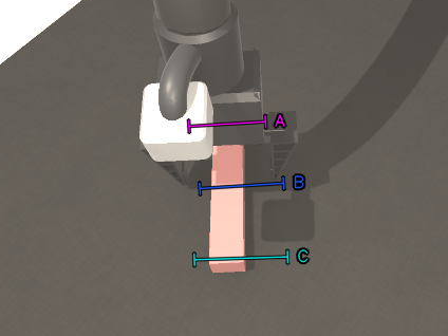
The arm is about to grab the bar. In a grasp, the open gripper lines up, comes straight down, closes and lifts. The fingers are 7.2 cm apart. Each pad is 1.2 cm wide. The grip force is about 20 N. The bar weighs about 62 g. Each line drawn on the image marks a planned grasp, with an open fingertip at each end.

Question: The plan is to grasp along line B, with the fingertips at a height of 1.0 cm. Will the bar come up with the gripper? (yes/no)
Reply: yes
